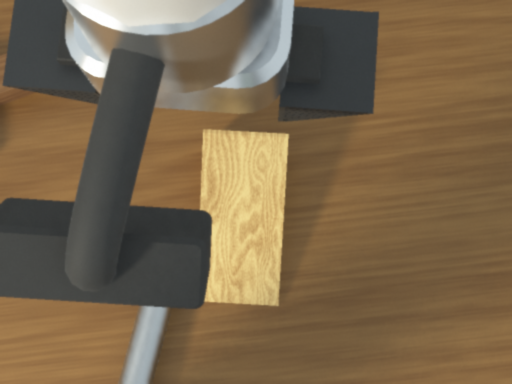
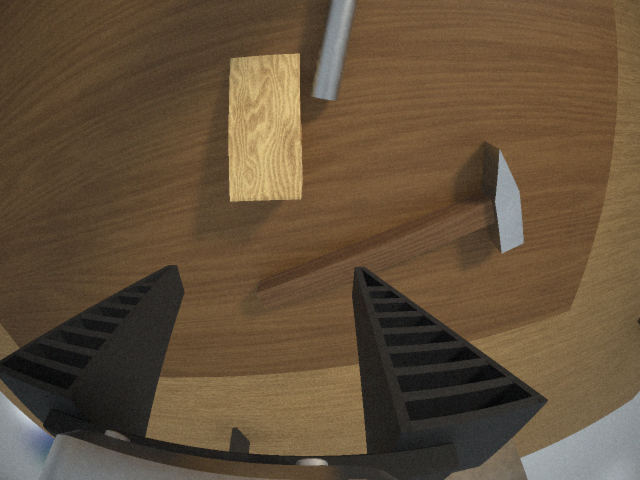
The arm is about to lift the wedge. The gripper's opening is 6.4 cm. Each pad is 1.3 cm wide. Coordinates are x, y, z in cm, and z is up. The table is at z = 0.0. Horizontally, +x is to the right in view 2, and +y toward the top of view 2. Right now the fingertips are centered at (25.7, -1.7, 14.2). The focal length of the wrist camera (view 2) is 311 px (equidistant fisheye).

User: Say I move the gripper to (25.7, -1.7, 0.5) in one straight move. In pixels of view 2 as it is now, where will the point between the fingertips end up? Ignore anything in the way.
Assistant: (288, 166)

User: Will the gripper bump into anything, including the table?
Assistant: Yes
